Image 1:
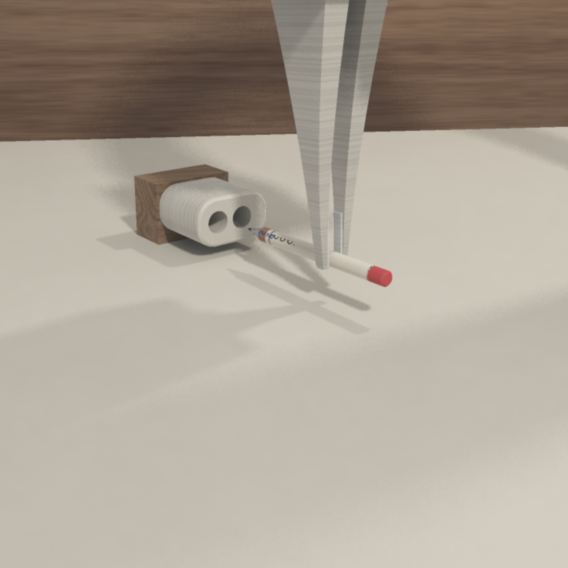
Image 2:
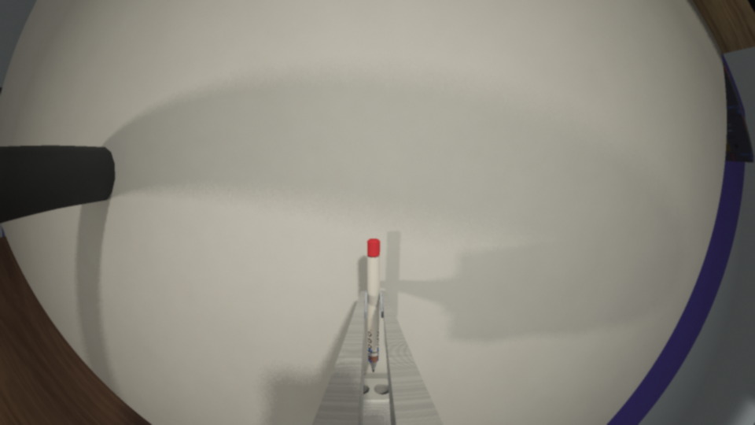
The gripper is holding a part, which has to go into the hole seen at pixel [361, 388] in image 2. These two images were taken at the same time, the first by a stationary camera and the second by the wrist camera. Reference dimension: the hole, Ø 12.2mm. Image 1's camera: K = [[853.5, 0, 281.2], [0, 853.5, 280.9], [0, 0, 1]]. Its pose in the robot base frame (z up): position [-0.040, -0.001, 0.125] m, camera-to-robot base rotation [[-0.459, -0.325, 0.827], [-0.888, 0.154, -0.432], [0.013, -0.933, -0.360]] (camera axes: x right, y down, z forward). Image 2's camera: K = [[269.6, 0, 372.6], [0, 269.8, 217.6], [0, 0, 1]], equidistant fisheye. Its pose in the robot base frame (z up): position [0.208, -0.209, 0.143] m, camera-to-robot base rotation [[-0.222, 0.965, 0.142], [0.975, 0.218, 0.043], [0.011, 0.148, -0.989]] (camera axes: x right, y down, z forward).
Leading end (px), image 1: [248, 228]
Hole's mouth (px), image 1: [242, 217]
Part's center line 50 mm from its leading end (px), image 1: [314, 252]
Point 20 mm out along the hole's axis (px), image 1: [265, 226]
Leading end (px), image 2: [373, 372]
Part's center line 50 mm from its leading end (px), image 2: [373, 312]
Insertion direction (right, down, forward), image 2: [-0.01, 0.99, 0.15]
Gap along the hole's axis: 17.2 mm
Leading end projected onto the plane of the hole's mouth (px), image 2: [372, 388]
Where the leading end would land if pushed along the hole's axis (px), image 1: [228, 220]

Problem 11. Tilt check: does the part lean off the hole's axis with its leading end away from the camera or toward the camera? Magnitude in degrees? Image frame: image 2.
Away, 1°
